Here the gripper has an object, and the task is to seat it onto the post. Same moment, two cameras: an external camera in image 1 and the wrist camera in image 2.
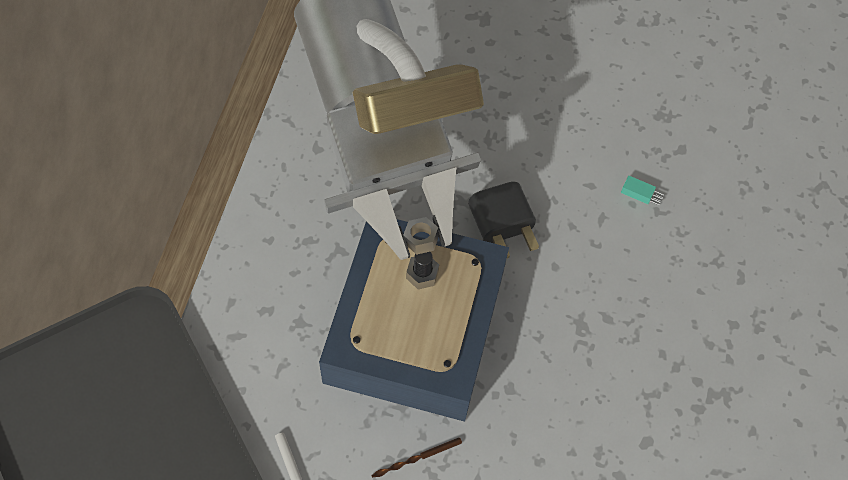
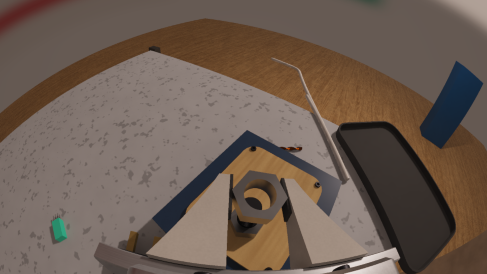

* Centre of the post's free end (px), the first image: (423, 256)
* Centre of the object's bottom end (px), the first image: (421, 240)
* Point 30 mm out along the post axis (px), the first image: (425, 234)
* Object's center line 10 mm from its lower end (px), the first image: (420, 231)
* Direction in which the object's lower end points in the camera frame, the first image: [0.06, 0.56, 0.83]
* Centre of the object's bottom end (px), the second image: (255, 201)
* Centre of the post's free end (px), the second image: (251, 206)
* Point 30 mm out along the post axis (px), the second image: (260, 174)
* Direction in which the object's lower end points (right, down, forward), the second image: [-0.12, 0.61, 0.78]
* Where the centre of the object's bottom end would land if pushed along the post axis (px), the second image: (251, 214)
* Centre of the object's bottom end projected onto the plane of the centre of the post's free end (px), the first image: (421, 251)

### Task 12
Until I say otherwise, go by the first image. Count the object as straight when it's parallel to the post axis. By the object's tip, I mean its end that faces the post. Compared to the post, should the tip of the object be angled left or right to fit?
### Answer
Left.

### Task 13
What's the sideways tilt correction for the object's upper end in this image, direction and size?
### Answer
Right, 5°

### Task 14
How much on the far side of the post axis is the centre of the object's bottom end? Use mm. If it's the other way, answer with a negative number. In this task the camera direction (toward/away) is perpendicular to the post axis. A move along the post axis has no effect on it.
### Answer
4

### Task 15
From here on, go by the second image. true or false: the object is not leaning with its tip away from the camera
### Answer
false

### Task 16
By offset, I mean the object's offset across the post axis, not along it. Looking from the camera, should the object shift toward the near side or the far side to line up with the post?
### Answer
Far side

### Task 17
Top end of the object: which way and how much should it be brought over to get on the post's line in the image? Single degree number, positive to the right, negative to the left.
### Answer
-5°

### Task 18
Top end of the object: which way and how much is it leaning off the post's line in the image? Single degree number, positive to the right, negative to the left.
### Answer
5°
